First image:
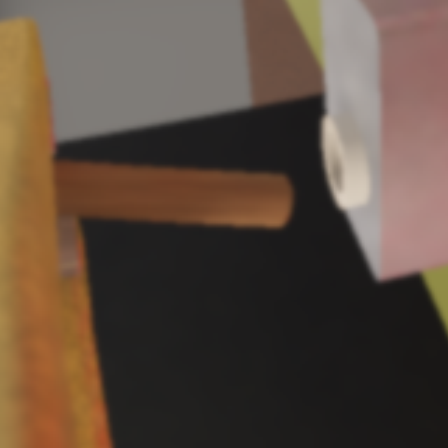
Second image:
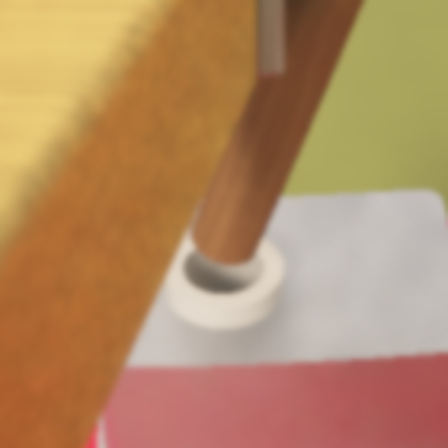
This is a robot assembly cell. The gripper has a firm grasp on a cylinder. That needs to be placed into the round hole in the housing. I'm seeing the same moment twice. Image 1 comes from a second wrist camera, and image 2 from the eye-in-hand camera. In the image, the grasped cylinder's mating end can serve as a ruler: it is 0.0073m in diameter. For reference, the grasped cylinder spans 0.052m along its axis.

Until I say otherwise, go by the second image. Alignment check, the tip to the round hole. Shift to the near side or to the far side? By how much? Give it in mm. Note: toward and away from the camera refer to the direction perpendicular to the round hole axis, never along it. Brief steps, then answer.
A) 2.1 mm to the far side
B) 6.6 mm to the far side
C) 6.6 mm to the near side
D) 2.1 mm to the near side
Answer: The second image: tip at (222,244), round hole at (223,267)
The first image: tip at (284,200), round hole at (334,162)
Let g be the gap along the axis, d the offset away from the second image's camera, and s the offset to the right in the second image
s ≈ -0.1 mm
In the second image it looks 2.4 mm out along the axis: 0.74 g + 0.67 d = 2.4
In the first image it looks 8.0 mm out along the axis: 0.98 g + 0.16 d - 0.12 s = 8.0
Solving: g = 9.2 mm, d = -6.6 mm
Final answer: B
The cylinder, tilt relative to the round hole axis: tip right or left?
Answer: left
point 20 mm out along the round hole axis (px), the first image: (202,188)
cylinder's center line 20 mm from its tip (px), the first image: (146,193)
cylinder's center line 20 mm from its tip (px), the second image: (281,99)
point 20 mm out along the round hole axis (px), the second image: (219,127)
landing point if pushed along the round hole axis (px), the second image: (223,305)
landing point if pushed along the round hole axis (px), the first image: (346,188)
